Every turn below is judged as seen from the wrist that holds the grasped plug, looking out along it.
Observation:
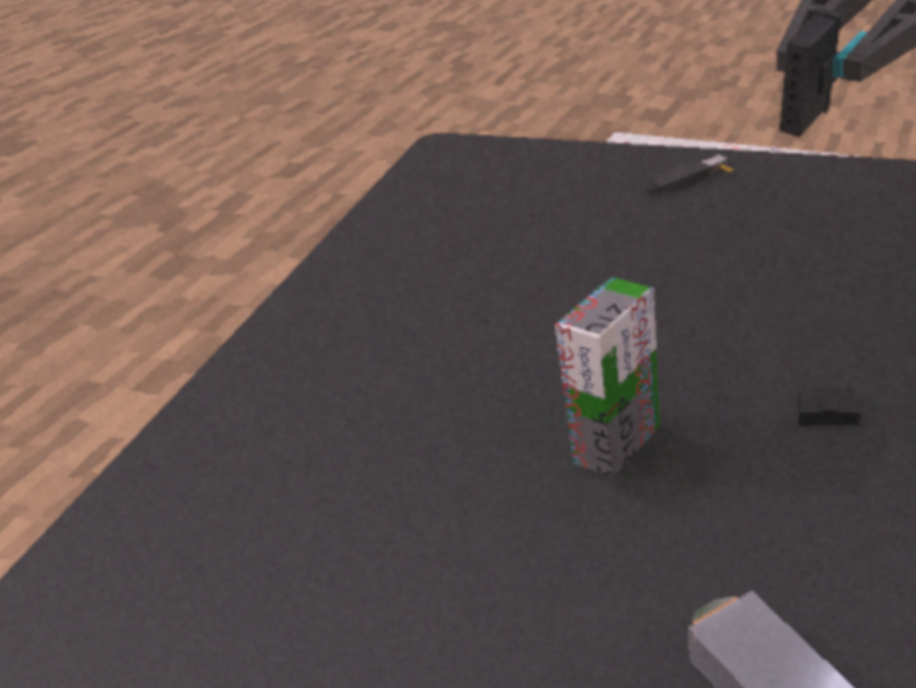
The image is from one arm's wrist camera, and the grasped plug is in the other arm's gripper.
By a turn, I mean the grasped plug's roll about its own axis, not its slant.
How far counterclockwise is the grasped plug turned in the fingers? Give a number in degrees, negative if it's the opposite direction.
8.4
